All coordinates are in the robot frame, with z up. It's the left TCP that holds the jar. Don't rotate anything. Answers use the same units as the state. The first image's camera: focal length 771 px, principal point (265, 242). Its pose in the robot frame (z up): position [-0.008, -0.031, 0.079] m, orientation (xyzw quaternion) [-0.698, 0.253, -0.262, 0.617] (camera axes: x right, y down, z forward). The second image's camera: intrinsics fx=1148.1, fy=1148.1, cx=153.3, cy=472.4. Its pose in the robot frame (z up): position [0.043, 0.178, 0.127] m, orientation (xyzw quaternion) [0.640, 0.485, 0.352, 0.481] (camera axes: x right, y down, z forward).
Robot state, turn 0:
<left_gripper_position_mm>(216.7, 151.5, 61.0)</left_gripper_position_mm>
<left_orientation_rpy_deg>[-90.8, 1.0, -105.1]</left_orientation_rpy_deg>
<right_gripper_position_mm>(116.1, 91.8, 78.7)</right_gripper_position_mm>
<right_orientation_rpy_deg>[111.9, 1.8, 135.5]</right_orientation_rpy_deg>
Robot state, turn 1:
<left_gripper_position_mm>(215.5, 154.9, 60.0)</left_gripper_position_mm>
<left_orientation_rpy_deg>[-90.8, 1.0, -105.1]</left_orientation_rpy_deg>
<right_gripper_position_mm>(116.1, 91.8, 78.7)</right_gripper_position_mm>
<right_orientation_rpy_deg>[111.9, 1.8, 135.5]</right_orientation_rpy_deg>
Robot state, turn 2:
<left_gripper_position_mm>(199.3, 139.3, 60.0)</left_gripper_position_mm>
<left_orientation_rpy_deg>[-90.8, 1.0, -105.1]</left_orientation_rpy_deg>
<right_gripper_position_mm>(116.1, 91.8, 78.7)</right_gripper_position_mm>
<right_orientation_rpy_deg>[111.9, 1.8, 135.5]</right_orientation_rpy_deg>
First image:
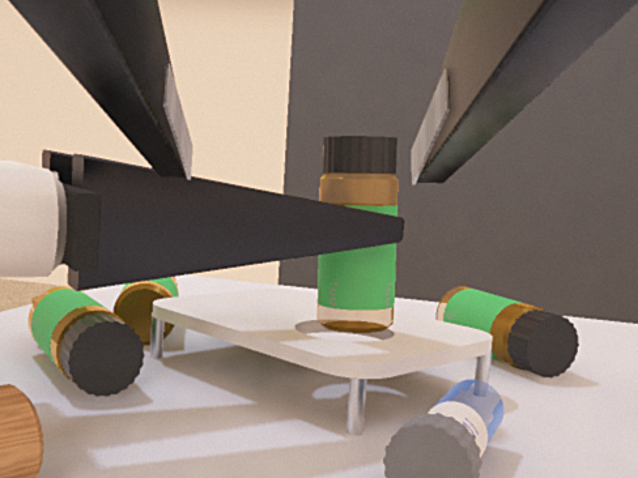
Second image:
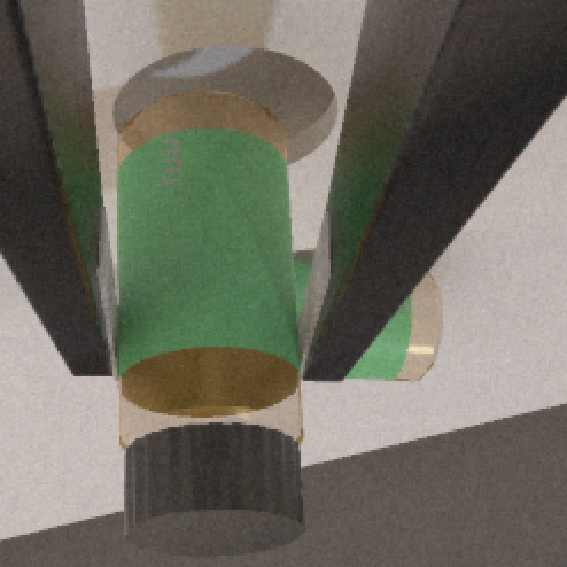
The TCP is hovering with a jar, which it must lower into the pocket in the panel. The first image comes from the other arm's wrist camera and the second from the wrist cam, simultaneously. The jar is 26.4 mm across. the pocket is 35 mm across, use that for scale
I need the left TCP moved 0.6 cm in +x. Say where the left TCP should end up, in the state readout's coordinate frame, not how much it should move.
(205.3, 139.3, 60.0)
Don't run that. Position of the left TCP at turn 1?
(215.5, 154.9, 60.0)
